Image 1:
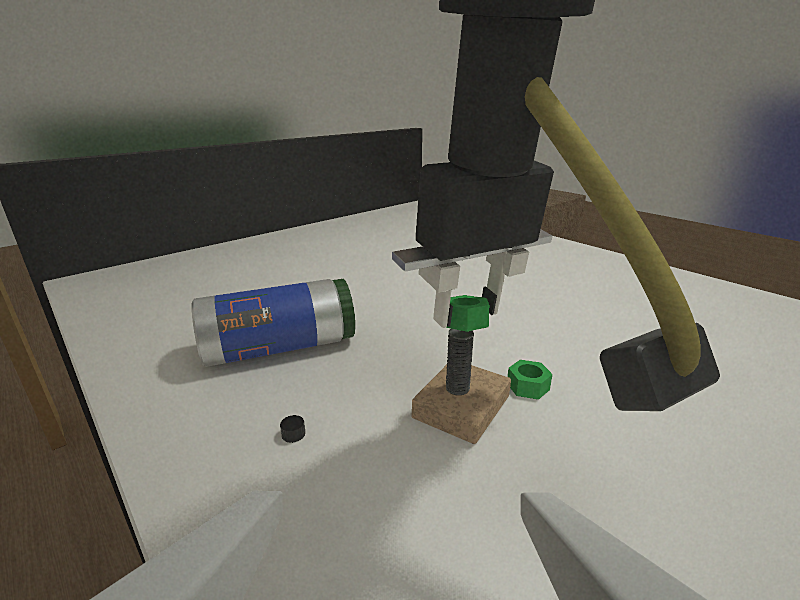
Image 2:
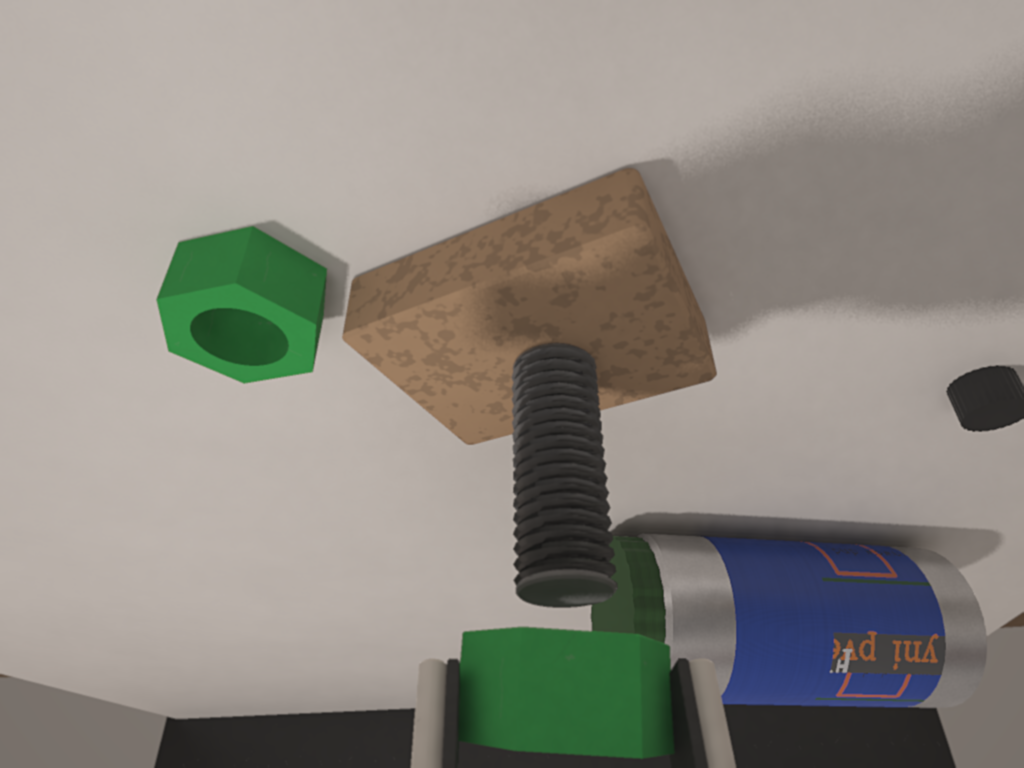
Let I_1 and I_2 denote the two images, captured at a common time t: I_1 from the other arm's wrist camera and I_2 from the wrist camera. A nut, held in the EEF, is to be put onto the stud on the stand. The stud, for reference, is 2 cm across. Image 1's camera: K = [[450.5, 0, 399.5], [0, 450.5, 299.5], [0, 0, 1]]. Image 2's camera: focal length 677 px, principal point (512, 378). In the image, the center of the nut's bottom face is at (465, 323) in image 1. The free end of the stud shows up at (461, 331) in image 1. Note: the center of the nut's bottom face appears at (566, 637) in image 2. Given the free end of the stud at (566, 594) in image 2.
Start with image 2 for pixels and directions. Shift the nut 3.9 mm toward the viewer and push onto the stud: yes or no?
No. That move goes the wrong way. Tilt the nut's rear end 4.5° to the right and 9.1° toward the viewer, pivoting on its leading end. Move the nut 3.9 mm away from the viewer. Then slide it straight on.
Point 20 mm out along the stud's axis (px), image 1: (462, 308)
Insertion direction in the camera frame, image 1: [0.00, 0.90, 0.44]
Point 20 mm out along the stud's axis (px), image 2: (572, 710)
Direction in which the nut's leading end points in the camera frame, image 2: [0.06, -0.90, 0.43]
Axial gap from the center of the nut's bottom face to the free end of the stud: 8.9 mm
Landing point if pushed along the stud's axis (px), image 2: (564, 587)
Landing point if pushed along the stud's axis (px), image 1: (464, 333)
